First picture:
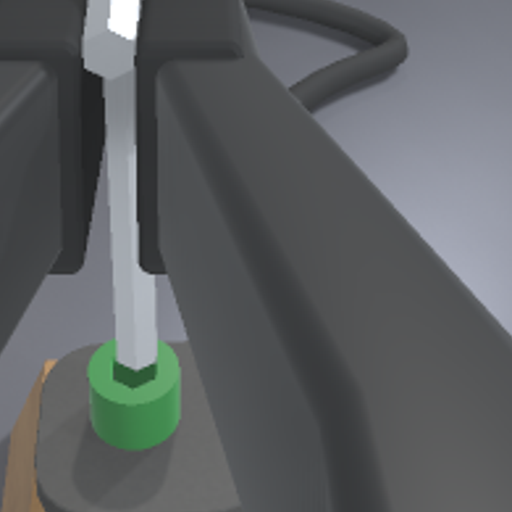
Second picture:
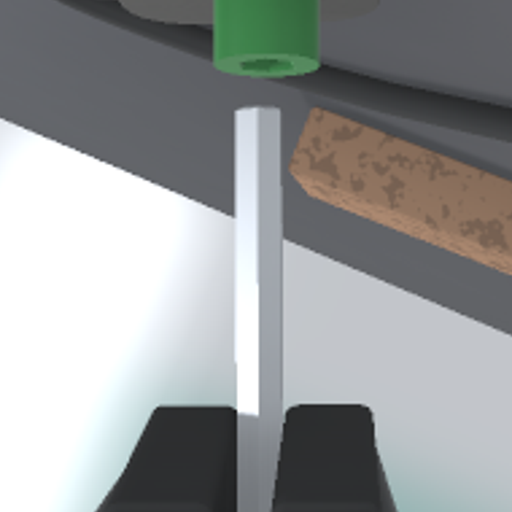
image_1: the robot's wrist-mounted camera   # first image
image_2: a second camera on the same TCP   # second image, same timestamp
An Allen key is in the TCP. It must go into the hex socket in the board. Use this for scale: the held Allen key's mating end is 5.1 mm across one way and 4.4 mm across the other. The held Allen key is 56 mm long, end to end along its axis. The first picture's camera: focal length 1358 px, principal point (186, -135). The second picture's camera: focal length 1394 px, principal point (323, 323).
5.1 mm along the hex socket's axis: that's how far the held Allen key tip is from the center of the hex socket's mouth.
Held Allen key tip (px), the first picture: (137, 355)
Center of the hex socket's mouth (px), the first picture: (133, 368)
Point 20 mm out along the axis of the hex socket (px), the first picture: (128, 233)
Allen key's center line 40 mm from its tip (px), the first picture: (125, 59)
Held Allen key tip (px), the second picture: (258, 109)
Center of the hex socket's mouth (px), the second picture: (267, 65)
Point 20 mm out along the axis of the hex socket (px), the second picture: (268, 262)
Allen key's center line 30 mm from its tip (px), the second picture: (260, 413)
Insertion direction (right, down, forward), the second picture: [-0.01, -1.00, 0.04]
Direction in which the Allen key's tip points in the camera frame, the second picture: [-0.01, -1.00, 0.04]
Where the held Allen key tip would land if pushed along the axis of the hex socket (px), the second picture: (258, 59)
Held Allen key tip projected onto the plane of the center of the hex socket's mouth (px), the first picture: (138, 388)

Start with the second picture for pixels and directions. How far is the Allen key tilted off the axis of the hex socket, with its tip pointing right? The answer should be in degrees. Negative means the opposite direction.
0

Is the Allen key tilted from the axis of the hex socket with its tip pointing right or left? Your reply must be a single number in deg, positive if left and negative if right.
0

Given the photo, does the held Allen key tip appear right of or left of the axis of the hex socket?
Left

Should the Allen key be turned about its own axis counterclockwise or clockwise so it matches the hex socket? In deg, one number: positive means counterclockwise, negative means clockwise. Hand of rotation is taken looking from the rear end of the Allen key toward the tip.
+1

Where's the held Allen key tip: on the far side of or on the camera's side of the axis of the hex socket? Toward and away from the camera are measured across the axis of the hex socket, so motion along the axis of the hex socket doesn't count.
Camera's side

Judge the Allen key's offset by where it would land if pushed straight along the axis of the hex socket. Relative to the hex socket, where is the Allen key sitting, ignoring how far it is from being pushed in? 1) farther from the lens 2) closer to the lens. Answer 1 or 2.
2

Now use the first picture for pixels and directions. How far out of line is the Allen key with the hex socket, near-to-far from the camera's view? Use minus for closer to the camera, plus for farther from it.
-3 mm
